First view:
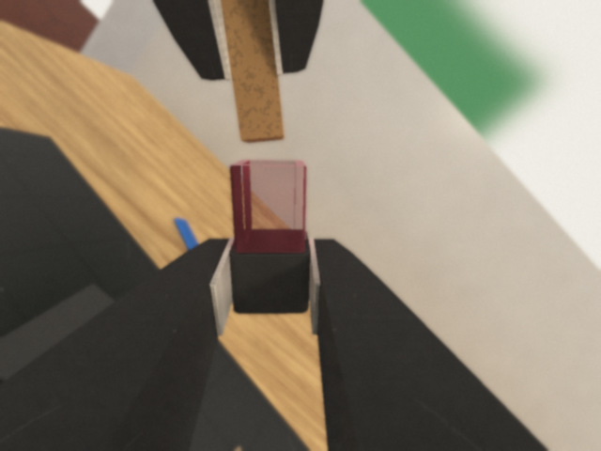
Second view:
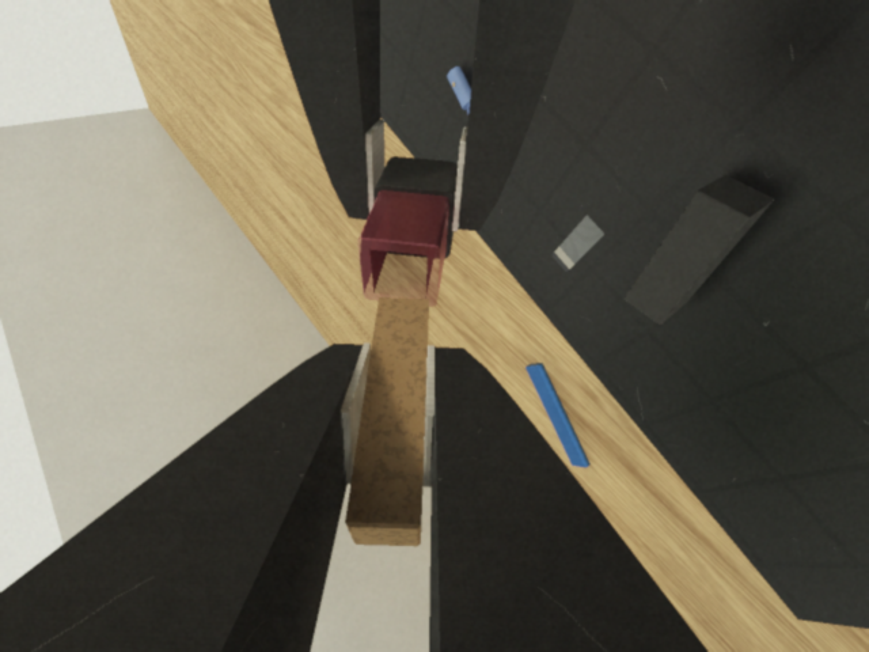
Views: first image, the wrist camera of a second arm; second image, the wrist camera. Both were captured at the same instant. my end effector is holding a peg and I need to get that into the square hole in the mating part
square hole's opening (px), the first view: (270, 162)
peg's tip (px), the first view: (264, 140)
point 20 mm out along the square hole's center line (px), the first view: (269, 85)
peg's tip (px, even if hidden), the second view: (404, 313)
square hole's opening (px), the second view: (399, 275)
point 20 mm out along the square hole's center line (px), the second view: (382, 332)
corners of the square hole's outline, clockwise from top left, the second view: (369, 249), (427, 255), (425, 299), (373, 293)
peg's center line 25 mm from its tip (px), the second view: (397, 398)
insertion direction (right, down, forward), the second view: [0.12, -0.71, 0.69]
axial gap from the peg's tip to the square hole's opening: 5.8 mm
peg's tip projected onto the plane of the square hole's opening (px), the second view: (408, 298)
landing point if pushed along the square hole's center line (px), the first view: (264, 160)
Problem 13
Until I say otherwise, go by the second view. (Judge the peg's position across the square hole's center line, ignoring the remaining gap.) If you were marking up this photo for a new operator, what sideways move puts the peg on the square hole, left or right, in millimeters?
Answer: Left, 3.9 mm
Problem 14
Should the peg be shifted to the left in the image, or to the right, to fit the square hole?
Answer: It should be shifted to the left.
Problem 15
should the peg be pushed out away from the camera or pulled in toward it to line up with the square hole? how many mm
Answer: pulled in toward the camera, 7.0 mm
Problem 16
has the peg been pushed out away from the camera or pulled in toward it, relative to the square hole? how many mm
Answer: pushed out away from the camera, 7.0 mm
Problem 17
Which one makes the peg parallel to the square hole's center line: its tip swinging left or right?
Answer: right
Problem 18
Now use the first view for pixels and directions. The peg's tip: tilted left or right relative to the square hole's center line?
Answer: right
